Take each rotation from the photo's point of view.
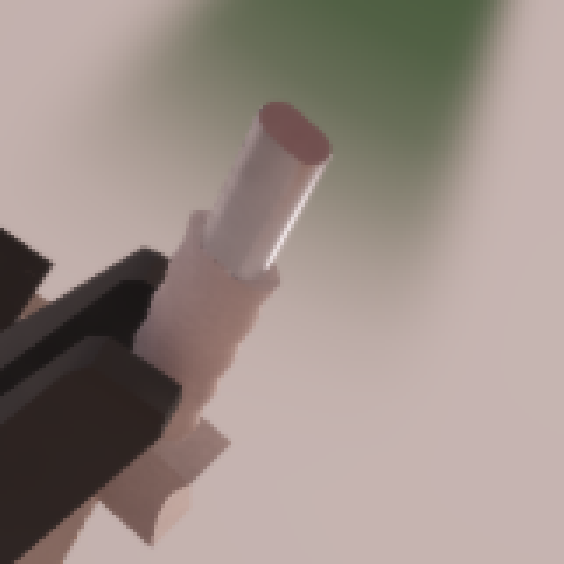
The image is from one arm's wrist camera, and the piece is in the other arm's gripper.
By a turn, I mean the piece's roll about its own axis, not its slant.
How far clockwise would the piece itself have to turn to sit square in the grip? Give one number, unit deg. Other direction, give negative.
-16
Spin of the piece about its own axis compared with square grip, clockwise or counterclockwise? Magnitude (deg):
clockwise, 16°
